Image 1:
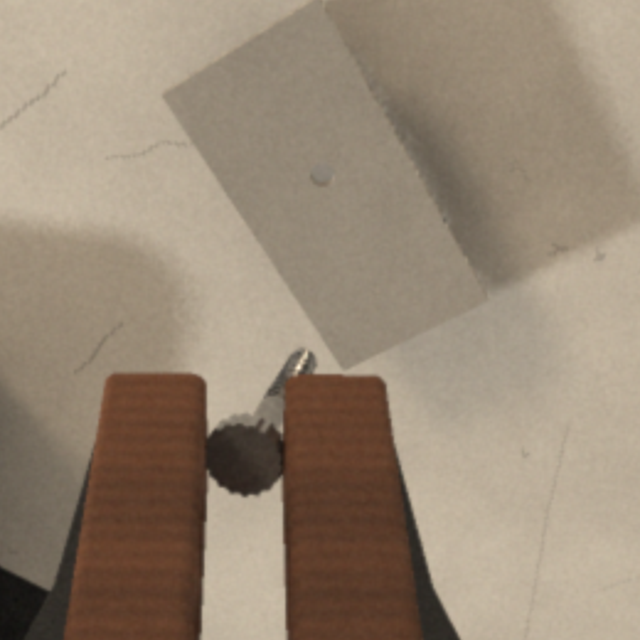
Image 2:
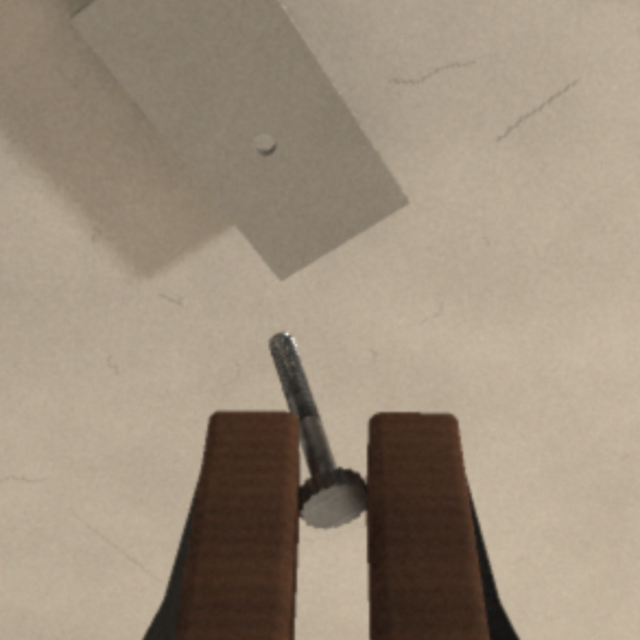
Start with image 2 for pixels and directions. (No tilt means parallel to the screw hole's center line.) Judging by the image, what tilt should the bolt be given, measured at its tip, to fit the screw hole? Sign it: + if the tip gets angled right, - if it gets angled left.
9.9°
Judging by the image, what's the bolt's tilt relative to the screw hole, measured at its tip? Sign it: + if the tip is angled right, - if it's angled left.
-9.9°
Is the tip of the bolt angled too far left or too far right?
Too far left
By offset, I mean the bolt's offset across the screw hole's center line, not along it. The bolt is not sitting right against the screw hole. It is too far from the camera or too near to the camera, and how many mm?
Too near to the camera, by 0.6 mm.
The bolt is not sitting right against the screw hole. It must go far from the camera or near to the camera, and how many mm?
Far from the camera, by 0.6 mm.
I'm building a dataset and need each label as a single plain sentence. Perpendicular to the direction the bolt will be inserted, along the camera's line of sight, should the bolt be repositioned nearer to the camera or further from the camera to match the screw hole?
It should be repositioned further from the camera.
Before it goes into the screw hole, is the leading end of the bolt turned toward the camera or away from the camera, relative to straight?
toward
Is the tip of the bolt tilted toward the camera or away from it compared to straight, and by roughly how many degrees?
Toward the camera, 8.9°
